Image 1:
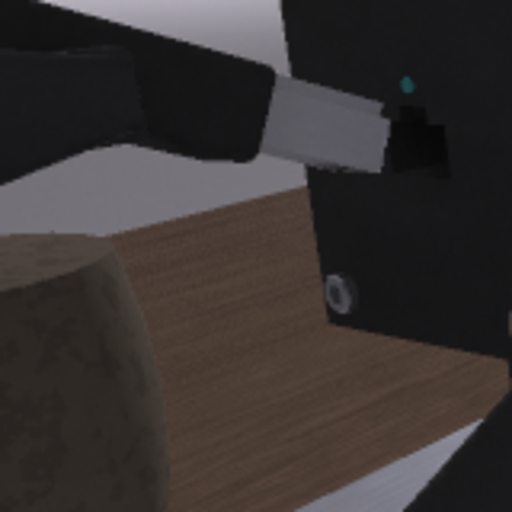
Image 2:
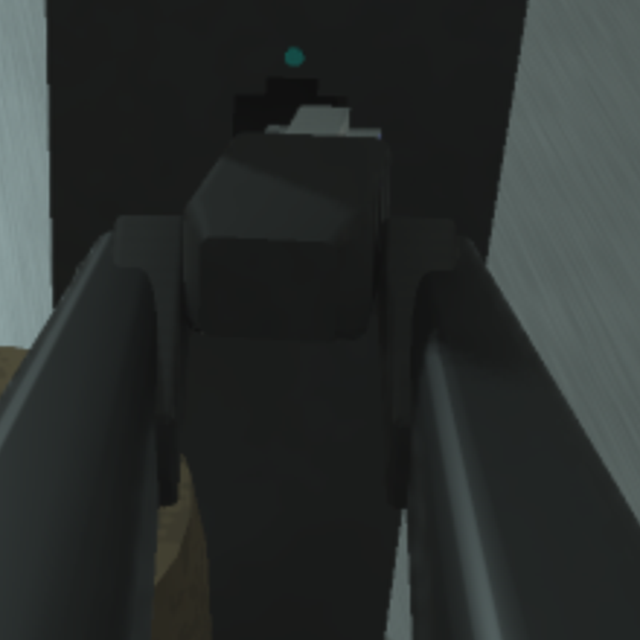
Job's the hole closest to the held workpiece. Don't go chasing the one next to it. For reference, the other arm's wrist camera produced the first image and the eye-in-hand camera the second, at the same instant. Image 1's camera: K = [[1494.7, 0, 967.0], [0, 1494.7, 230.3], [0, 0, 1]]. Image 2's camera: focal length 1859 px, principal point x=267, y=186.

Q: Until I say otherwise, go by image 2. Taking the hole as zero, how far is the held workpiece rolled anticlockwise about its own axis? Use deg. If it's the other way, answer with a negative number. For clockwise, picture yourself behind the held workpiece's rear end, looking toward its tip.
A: +3.0
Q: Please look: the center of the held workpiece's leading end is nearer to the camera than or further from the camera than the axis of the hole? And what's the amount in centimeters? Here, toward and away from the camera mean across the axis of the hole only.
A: nearer, 0.19 cm
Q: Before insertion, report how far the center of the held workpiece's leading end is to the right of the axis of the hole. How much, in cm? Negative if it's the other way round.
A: +0.33
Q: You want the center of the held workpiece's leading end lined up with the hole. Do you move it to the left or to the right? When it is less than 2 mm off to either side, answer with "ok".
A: left
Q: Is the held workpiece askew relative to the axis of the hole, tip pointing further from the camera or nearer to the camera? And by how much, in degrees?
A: further, 24.6°
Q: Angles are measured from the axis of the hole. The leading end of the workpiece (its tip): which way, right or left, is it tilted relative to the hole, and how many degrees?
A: Right, 6.9°
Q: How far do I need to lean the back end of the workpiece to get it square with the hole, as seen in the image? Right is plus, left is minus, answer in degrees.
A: 6.9°
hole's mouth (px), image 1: x=417, y=150
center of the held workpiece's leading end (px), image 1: x=365, y=146
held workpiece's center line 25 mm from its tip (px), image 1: x=152, y=93
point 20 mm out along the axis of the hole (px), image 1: x=276, y=179
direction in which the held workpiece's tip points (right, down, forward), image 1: [0.66, 0.20, 0.72]
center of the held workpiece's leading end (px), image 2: x=324, y=158
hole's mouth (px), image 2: x=289, y=122
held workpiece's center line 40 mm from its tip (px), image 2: x=279, y=261
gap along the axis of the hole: 0.96 cm
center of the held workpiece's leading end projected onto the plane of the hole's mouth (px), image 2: x=318, y=105
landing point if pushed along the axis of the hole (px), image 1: x=430, y=133
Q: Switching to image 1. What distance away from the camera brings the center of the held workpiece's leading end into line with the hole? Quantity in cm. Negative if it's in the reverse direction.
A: +0.34
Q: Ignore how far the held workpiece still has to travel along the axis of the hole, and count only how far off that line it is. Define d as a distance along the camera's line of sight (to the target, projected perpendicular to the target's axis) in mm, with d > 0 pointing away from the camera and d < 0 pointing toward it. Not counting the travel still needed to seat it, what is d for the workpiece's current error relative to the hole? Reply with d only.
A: -3.4
